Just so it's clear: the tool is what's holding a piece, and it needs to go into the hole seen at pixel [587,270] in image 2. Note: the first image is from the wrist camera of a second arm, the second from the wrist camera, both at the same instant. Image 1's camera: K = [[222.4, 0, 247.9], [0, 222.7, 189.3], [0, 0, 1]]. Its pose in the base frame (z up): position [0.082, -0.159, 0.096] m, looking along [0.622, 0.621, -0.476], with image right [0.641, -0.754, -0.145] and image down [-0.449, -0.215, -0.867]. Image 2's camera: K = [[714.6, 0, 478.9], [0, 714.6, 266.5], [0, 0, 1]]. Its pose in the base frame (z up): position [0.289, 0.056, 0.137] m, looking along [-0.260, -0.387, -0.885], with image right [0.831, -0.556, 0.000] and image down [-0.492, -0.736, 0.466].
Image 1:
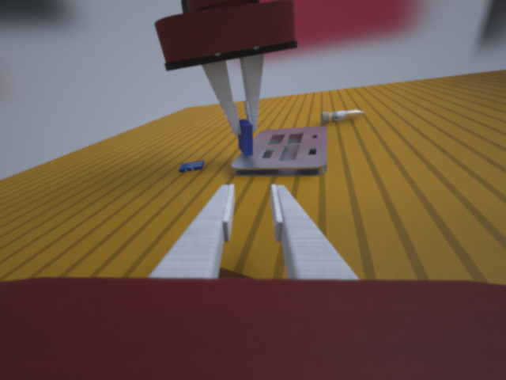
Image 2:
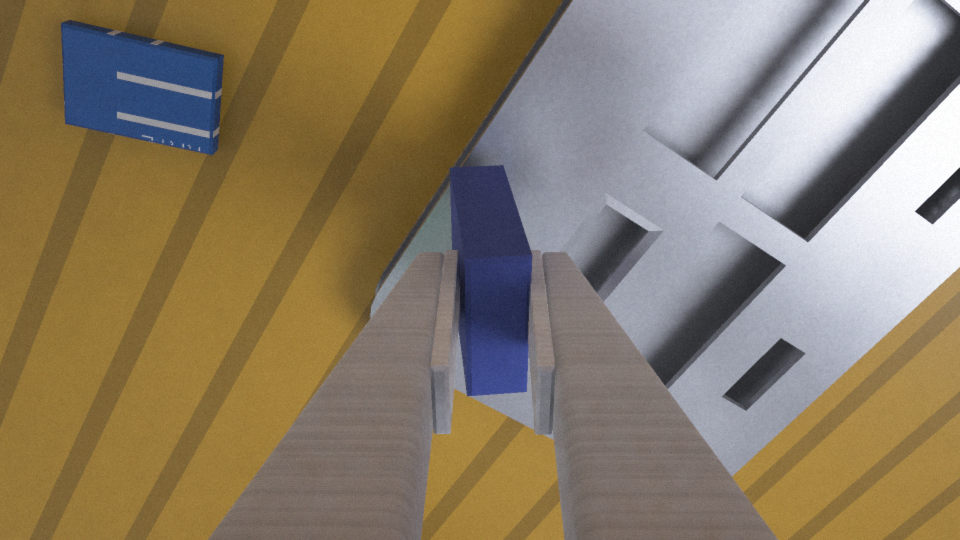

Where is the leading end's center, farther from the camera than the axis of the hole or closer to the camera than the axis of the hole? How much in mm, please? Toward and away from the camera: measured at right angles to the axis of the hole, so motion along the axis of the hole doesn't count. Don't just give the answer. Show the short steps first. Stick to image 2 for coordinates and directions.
Image 2: leading end at (476, 227), hole at (587, 270)
Image 1: leading end at (245, 151), hole at (267, 153)
Let g be the gap along the axis, d the offset away from image 2's camera, and s the offset to the right in image 2
s ≈ -20.3 mm
In image 2 it looks -13.6 mm out along the axis: 0.49 g + 0.86 d + 0.12 s = -13.6
In image 1 it looks 4.3 mm out along the axis: 0.94 g - 0.3 d + 0.16 s = 4.3
Solving: g = 3.3 mm, d = -14.9 mm
Answer: 14.9 mm closer
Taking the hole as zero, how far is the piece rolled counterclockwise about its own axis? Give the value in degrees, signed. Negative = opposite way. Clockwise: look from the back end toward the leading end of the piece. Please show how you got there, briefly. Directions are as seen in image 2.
Across its leading end, its midline runs from (455, 228) to (498, 226)
Matched to the hole, that would run from (458, 217) to (494, 236)
So it's rolled about 33° counterclockwise
Answer: 33
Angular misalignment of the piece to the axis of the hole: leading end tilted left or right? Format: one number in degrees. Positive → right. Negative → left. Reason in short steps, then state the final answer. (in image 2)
Leading end at (476, 227)
30 mm back along its center line: (495, 318)
If it were straight, that would be at (475, 308)
The difference has a component of 17.2 px right
At about 6.43 px/mm, that's 17.2 / 6.43 = 2.7 mm
Its back end leans asin(2.7 / 30) = 5° that way, so its leading end points left
Answer: -5
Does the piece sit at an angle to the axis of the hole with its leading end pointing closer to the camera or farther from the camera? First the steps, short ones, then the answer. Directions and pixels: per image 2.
If it were straight, the piece would be seen about 25° from end-on
It's seen about 29° from end-on
Its back end leans 29 - 25 = 4° farther from the camera, so its leading end points closer to the camera
Answer: closer
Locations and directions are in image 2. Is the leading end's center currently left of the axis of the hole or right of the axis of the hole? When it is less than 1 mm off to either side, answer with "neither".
left
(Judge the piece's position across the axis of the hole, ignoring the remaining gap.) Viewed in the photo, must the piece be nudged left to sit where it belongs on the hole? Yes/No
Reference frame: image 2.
No
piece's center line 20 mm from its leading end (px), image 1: (245, 134)
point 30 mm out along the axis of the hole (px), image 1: (264, 126)
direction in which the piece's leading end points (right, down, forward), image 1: [0.03, 0.86, 0.51]
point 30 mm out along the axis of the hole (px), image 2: (611, 355)
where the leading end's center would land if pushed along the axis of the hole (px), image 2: (476, 220)
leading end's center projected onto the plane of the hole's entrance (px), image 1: (246, 154)
